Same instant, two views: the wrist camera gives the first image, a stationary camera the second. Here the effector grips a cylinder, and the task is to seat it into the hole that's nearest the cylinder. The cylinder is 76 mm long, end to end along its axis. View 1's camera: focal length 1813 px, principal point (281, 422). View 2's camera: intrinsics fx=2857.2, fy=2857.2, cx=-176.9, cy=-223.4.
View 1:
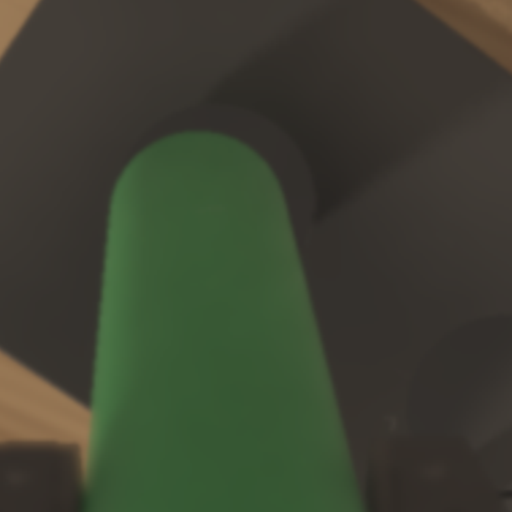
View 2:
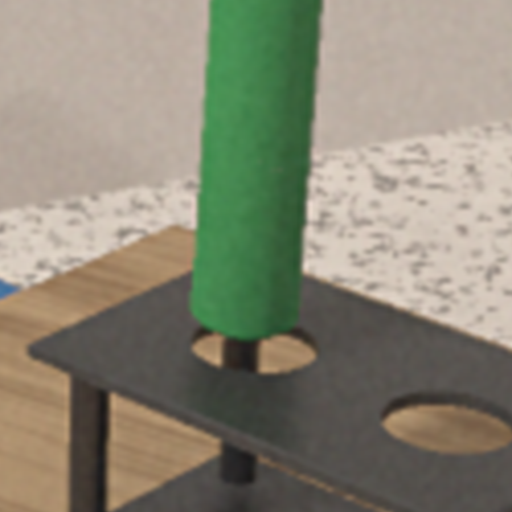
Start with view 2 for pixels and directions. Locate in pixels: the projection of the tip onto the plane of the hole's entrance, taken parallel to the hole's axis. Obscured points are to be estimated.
(243, 343)
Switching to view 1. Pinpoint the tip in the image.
(197, 214)
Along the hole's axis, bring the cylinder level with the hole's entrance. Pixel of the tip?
(198, 206)
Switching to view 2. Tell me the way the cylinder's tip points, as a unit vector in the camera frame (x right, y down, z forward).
[-0.01, 0.95, 0.32]
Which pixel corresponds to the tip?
(244, 317)
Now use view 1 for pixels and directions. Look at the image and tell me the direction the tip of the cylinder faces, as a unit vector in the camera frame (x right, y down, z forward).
[-0.06, -0.37, 0.93]
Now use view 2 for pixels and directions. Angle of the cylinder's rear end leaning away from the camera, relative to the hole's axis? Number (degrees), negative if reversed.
-4.1
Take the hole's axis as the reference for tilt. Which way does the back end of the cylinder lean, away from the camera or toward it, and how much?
Toward the camera, 4.1 degrees.
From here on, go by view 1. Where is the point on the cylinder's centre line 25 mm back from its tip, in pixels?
(206, 319)
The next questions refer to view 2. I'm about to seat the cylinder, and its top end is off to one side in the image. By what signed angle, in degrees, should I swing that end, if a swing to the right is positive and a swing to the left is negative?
-1.9°
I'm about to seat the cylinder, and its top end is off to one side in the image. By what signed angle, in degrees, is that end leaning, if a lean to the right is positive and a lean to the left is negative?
1.9°
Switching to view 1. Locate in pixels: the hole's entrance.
(215, 204)
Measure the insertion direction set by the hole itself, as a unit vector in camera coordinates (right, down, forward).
[-0.03, -0.30, 0.95]
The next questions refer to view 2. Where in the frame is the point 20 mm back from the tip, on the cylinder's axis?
(254, 168)
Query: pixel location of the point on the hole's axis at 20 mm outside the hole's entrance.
(259, 190)
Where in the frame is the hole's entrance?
(254, 344)
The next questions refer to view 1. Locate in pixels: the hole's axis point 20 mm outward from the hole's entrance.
(214, 260)
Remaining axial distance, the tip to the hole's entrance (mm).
3 mm
